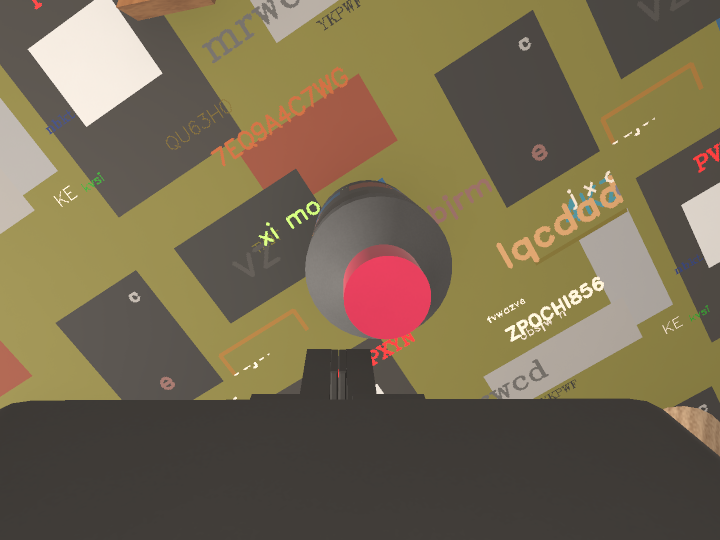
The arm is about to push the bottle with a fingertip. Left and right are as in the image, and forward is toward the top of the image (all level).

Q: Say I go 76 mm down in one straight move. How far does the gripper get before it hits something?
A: About 27 mm
